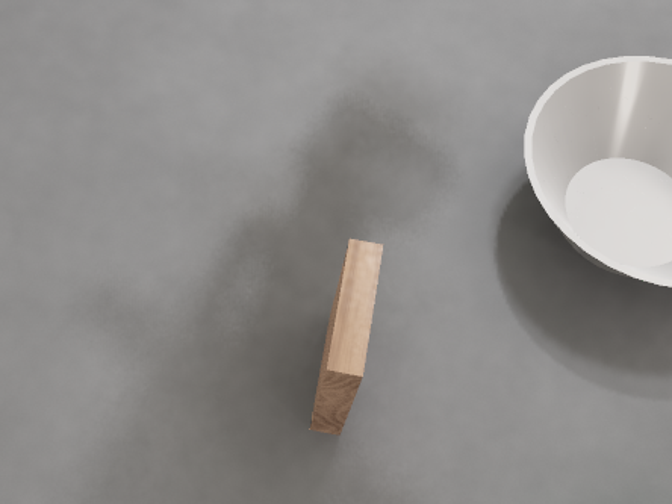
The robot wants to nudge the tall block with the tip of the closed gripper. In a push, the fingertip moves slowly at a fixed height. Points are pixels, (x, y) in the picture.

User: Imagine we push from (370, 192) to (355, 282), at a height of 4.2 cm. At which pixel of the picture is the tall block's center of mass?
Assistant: (344, 342)

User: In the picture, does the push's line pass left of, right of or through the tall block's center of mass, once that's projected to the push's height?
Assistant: Through it

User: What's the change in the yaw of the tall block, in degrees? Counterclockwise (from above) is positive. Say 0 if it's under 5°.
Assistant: 0
